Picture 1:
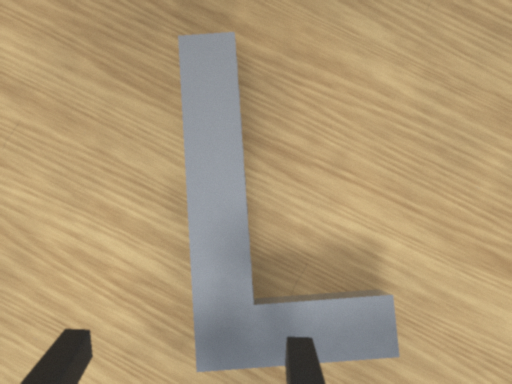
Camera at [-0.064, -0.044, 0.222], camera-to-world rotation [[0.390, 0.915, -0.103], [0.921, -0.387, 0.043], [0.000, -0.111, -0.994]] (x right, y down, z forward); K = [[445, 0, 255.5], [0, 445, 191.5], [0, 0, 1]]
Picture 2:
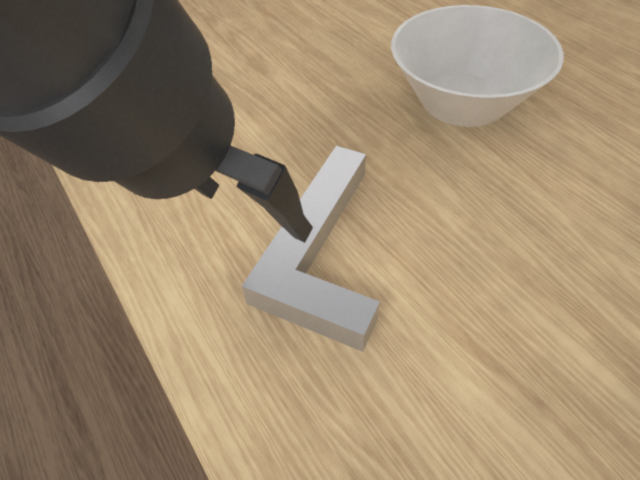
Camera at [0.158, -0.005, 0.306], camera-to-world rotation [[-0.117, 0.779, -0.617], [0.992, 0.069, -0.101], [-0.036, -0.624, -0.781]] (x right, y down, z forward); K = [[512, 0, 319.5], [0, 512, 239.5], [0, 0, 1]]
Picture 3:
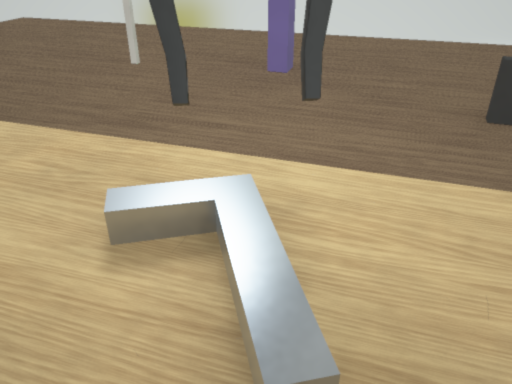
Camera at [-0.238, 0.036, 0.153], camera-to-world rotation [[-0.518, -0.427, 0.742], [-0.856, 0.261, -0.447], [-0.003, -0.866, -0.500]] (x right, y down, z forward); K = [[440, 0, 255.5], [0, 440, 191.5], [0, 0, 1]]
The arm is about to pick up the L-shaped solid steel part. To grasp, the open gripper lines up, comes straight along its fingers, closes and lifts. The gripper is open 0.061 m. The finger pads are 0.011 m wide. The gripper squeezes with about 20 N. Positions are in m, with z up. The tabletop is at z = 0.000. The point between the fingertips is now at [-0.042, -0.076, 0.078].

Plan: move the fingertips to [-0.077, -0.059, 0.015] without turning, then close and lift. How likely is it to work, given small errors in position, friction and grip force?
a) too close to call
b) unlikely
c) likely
a
